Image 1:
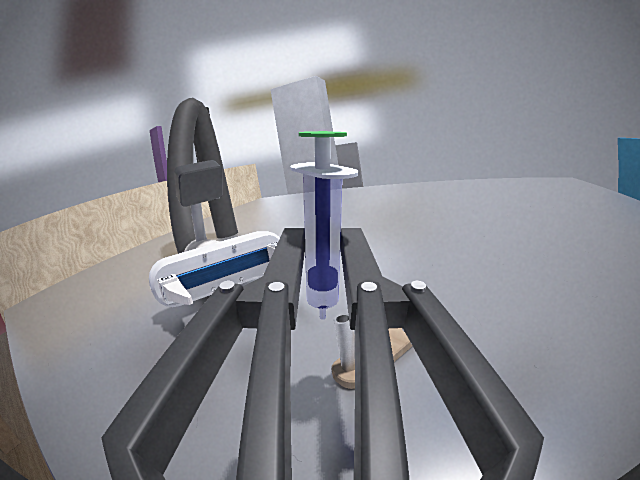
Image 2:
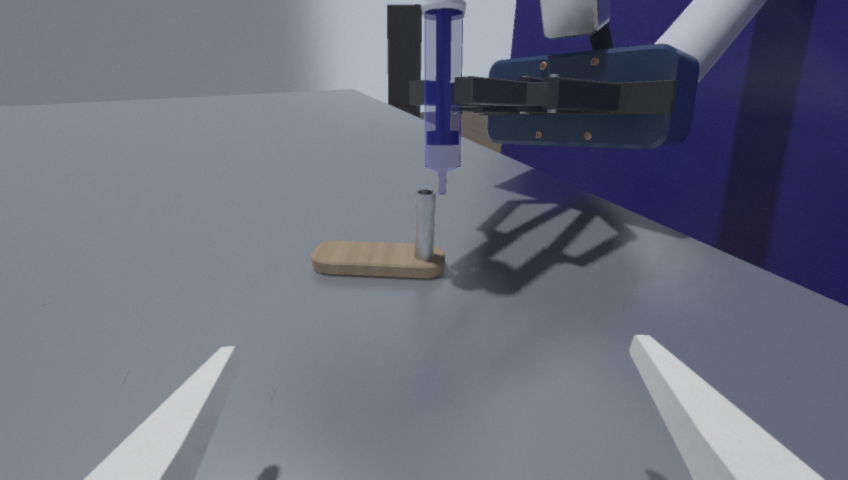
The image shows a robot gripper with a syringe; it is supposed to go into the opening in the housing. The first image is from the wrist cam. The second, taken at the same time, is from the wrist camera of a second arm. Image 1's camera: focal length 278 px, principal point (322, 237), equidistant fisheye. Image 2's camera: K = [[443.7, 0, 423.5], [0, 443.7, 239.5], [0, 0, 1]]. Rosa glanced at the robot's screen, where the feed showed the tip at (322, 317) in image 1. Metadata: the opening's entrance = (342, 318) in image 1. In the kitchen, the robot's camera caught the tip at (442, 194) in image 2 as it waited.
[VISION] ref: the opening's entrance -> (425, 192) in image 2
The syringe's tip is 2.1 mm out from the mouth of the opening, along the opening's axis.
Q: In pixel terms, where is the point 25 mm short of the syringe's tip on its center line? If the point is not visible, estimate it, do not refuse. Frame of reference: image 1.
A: (322, 279)
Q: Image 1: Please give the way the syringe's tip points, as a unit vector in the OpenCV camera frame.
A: [0.00, 0.91, 0.41]
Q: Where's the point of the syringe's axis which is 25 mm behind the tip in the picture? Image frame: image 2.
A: (442, 139)
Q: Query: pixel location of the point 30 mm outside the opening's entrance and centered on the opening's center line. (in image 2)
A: (427, 130)
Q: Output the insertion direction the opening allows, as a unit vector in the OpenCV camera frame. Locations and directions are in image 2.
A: [-0.02, 0.89, 0.45]
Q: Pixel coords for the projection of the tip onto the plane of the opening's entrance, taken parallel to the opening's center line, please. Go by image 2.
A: (442, 198)
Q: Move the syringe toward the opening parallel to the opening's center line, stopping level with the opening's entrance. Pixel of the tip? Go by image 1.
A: (323, 320)
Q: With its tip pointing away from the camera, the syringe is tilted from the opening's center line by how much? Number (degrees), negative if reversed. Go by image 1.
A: 9
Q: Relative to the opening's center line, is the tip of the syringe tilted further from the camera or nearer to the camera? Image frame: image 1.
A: further
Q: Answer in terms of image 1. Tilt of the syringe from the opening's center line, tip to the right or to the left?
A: left
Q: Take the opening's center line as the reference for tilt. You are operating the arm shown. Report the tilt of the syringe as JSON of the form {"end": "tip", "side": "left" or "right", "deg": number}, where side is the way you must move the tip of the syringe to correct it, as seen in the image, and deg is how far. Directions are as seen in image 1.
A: {"end": "tip", "side": "right", "deg": 8}
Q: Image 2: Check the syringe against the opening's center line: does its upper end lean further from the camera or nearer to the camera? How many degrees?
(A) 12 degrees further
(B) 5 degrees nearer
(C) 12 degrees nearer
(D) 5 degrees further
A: A
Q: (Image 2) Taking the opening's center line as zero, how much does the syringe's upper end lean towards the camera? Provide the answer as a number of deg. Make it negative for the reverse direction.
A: -12
